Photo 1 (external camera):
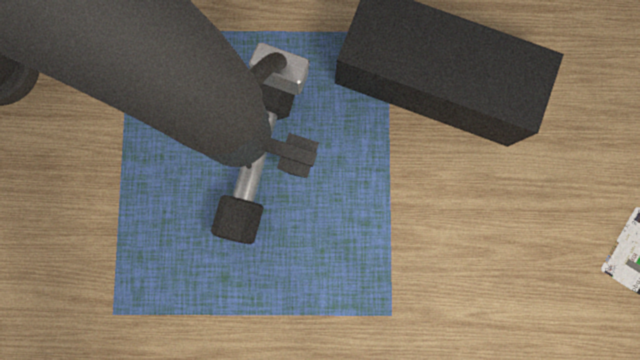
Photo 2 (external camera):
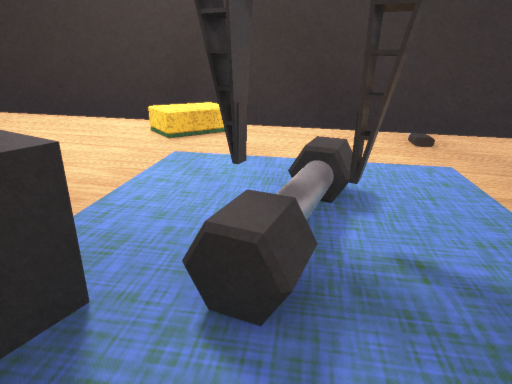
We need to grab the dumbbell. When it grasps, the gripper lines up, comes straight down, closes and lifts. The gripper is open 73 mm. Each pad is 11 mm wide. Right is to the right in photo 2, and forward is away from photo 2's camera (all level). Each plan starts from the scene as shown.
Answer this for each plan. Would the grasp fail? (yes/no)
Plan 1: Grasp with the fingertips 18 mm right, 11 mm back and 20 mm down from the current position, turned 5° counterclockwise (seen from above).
no
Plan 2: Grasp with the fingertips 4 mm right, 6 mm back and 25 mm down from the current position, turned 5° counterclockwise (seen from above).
no
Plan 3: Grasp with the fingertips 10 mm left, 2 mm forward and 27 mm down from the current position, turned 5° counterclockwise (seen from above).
no
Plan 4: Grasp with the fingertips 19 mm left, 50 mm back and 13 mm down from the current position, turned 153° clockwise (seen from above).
yes
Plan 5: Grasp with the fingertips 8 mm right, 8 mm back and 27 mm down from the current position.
no
